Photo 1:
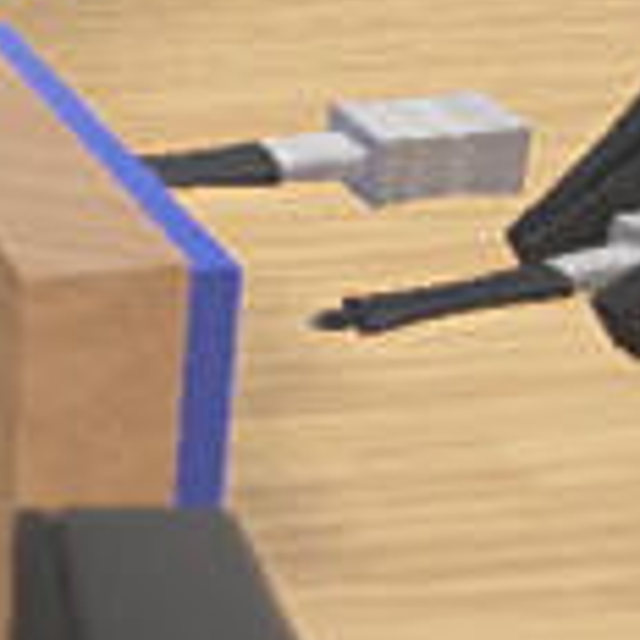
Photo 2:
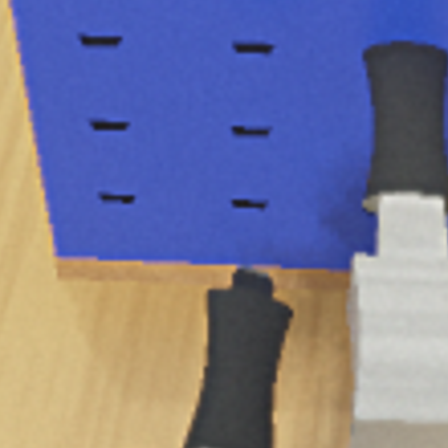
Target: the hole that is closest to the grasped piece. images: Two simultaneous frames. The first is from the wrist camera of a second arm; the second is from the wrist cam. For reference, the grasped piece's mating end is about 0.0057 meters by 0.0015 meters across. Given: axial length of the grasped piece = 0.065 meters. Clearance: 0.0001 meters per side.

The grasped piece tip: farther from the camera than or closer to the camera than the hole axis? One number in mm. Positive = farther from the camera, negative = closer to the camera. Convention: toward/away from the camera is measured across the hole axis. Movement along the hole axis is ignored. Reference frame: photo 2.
-1
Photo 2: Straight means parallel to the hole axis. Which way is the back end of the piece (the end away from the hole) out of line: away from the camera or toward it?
Toward it
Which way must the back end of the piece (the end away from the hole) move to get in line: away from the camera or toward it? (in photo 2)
Away from the camera
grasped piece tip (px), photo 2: x=253, y=270
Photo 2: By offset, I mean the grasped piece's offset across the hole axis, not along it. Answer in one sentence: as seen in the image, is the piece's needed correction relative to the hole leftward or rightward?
Its needed correction is leftward.
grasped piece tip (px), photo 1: x=314, y=325
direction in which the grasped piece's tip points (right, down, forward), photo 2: [0.09, -0.78, 0.62]
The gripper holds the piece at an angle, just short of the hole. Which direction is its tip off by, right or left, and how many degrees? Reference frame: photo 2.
Right, 3 degrees
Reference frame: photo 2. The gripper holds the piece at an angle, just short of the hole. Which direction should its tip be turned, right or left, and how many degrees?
Left, 3 degrees
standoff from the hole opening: 25 mm
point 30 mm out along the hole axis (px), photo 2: x=241, y=302
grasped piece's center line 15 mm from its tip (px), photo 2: x=242, y=357
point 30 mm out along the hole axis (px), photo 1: x=353, y=330
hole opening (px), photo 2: x=251, y=132
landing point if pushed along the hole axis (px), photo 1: x=123, y=346
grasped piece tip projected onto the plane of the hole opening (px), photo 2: x=260, y=129
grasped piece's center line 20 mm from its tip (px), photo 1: x=464, y=296
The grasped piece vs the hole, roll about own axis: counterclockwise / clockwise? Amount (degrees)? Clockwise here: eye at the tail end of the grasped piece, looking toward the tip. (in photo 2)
Hard to tell from this view: somewhere between 40° clockwise and 8° clockwise. A closer look or another angle would help.
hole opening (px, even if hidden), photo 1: x=127, y=355
